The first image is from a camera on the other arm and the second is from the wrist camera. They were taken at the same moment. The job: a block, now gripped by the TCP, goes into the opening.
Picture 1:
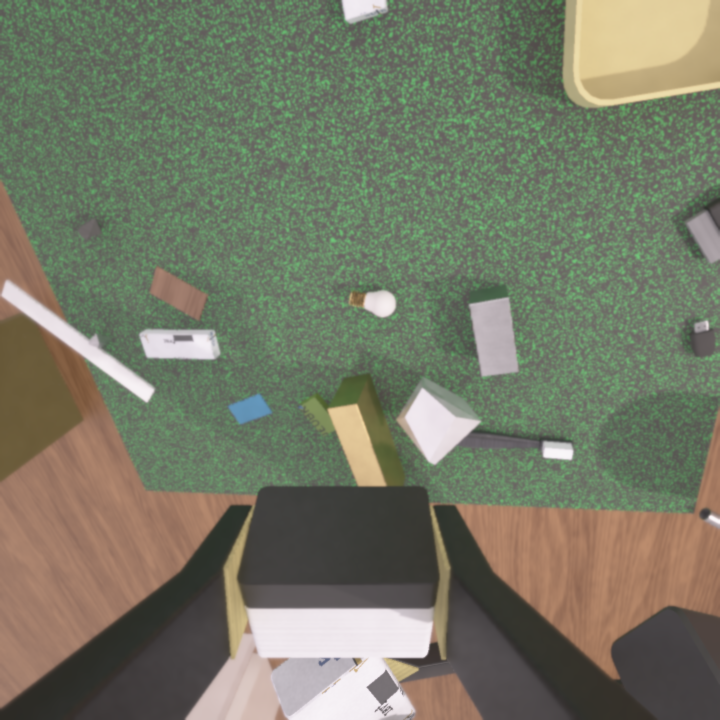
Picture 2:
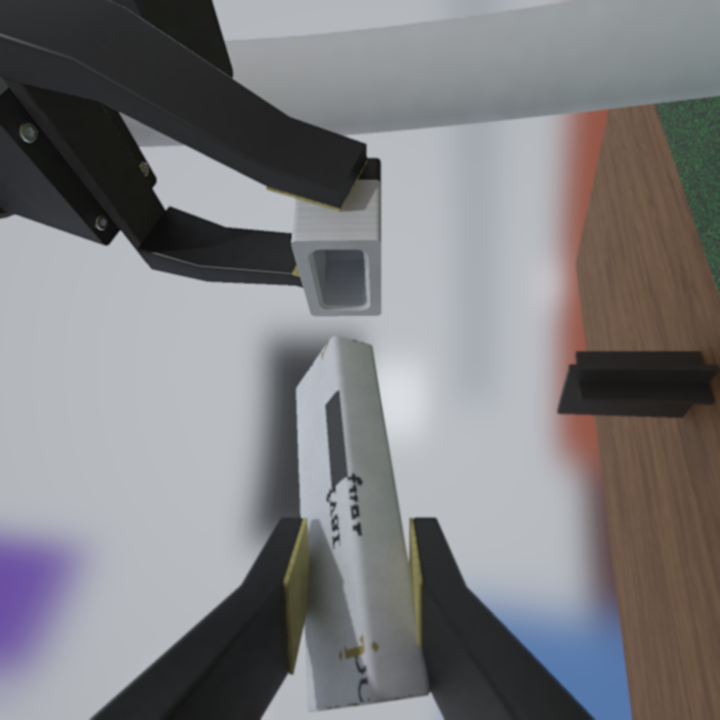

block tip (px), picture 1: (321, 661)
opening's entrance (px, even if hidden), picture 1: (344, 604)
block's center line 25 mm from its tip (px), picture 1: (347, 689)
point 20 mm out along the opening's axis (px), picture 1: (346, 649)
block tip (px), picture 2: (332, 368)
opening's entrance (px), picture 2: (341, 283)
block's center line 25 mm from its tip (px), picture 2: (341, 458)
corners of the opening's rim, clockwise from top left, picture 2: (311, 252), (363, 252), (366, 308), (323, 308)
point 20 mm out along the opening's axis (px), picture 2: (339, 352)
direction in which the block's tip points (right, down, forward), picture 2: [-0.12, -0.80, 0.59]
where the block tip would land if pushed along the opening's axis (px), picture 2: (335, 295)
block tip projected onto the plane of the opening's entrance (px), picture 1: (316, 614)
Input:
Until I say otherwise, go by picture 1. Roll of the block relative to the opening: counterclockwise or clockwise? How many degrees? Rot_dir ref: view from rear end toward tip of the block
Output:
31.0° clockwise
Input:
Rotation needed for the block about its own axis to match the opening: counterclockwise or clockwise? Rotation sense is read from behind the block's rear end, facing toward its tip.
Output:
counterclockwise
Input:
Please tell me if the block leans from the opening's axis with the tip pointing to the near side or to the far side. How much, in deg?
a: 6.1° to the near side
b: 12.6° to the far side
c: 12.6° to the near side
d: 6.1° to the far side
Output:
a
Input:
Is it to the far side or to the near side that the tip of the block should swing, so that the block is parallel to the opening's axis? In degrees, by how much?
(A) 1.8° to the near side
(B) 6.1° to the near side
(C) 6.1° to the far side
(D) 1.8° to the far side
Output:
C
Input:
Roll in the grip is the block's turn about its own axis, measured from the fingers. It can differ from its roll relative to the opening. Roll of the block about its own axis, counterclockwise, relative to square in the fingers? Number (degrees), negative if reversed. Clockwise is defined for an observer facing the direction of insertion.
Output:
-30.2
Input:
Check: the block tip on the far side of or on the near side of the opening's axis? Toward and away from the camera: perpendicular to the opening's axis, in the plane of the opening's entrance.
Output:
near side
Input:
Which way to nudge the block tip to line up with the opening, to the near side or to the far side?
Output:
far side
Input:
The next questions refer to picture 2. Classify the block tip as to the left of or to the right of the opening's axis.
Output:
left
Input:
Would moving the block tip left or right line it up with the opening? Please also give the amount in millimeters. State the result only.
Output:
1.4 mm right
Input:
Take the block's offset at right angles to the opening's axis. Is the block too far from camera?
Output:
Yes
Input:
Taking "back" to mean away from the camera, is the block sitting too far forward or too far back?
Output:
too far back
